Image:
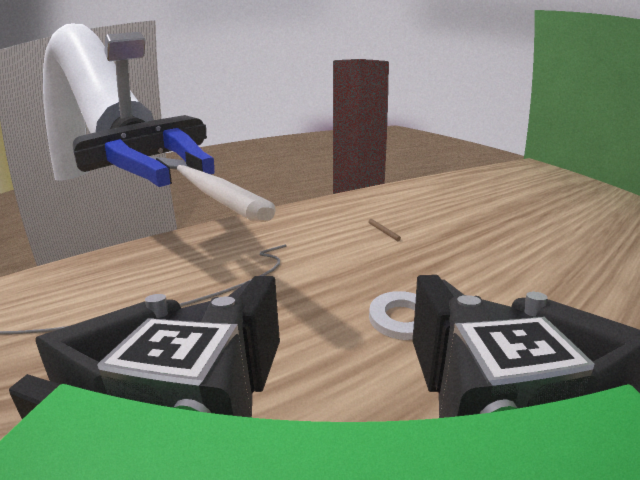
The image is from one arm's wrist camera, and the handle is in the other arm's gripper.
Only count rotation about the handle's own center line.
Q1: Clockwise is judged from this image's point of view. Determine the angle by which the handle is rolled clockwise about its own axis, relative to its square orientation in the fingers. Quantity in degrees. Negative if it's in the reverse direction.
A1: +18
